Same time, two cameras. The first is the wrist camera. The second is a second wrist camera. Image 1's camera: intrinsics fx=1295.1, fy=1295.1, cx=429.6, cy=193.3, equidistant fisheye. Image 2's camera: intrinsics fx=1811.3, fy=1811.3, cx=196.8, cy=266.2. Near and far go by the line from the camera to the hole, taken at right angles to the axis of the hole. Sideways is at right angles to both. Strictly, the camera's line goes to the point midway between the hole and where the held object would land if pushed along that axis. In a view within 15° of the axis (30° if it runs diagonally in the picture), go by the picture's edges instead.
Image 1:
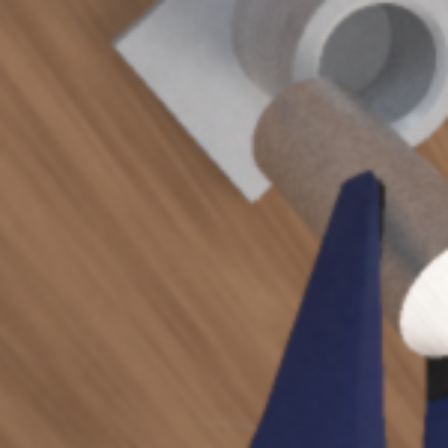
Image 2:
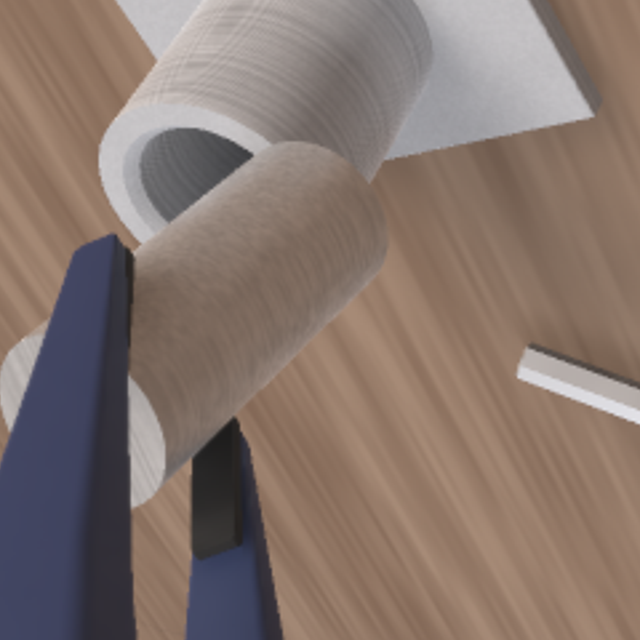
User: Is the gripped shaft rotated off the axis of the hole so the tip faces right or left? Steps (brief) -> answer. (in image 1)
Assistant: Tip at (307,131)
30 mm back along its center line: (393,223)
If it were straight, that would be at (373,185)
The difference has a component of 21.7 px right
At about 5.91 px/mm, that's 21.7 / 5.91 = 3.7 mm
Its back end leans asin(3.7 / 30) = 7° that way, so its tip points left
Answer: left

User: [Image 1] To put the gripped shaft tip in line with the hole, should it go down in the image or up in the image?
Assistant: up

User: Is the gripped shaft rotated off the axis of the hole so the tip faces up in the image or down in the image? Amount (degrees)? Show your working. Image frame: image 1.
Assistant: Tip at (307,131)
30 mm back along its center line: (393,223)
If it were straight, that would be at (373,185)
The difference has a component of 43.5 px down in the image
At about 5.92 px/mm, that's 43.5 / 5.92 = 7.3 mm
Its back end leans asin(7.3 / 30) = 14° that way, so its tip points up in the image
Answer: 14° up

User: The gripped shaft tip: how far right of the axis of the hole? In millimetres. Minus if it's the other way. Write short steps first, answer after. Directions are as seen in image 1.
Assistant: Tip at (307,131), hole at (382,68)
Gap along the axis ≈ 4.5 mm
Pushed straight in, it lands at (299,124)
Its miss has a component of 84.8 px left
Scale that way ≈ 5.21 px/mm
Offset = 84.8 / 5.21 = 16.3 mm
Answer: -16.3
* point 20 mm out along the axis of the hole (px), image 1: (429,96)
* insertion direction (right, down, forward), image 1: [-0.43, -0.32, 0.85]
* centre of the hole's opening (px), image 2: (211,203)
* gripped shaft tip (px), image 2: (311,219)
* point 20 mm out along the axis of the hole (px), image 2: (143,305)
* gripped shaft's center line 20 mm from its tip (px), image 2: (230,291)
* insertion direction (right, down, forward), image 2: [0.44, -0.67, 0.60]
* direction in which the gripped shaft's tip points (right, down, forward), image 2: [0.53, -0.45, 0.72]
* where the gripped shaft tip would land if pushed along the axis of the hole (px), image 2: (325,196)

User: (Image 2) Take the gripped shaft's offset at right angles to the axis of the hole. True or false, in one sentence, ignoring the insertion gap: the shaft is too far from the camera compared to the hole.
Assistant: False, it is not too far from the camera.

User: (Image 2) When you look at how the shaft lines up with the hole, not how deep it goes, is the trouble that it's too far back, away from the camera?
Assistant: No
